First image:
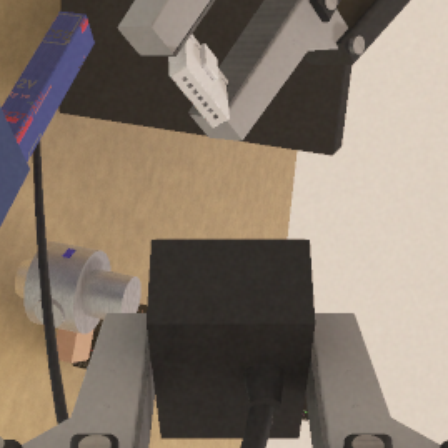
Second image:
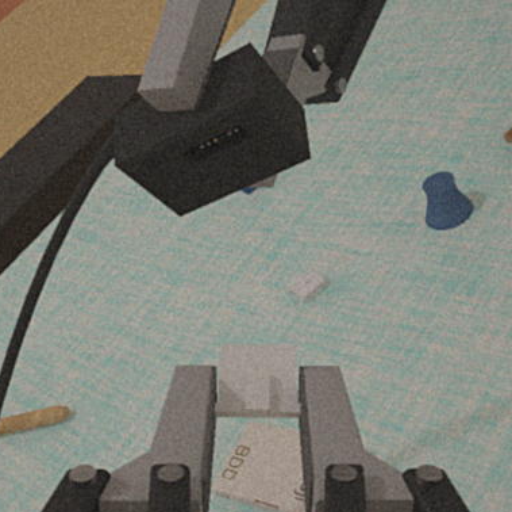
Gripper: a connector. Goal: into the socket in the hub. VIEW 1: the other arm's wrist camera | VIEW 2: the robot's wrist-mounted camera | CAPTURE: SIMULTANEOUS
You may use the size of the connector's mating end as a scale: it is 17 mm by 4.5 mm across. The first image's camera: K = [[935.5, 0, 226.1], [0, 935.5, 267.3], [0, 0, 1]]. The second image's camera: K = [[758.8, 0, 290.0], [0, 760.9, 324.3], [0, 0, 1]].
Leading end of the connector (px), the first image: [200, 98]
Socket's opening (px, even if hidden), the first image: [262, 289]
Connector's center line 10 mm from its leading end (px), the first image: [198, 71]
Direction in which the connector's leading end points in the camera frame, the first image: [0.07, 0.72, -0.69]
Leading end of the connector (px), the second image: [258, 347]
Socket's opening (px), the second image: [215, 145]
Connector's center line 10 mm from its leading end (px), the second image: [257, 390]
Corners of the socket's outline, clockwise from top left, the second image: [179, 153], [240, 124], [252, 136], [192, 165]
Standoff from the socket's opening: 50.1 mm
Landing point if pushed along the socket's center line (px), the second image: [243, 171]
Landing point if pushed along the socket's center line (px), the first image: [195, 289]

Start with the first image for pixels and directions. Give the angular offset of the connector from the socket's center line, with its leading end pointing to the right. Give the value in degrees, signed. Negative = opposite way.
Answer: 4

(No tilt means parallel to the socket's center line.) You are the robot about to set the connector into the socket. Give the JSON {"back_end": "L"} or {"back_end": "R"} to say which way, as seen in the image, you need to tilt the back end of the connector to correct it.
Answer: {"back_end": "R"}

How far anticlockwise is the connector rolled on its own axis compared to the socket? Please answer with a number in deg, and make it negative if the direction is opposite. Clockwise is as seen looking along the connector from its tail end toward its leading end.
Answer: -32

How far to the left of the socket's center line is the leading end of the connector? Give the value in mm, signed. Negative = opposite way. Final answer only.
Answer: 12.2

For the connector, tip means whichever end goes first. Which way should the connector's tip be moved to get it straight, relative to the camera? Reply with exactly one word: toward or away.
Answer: away

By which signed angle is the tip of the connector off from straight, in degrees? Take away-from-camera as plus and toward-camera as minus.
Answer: -8°

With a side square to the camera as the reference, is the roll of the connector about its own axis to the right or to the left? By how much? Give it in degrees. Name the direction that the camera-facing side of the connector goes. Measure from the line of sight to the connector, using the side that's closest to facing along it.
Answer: 30 deg left

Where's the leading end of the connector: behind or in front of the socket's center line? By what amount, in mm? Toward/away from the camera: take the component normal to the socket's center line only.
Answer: 0.2 mm in front
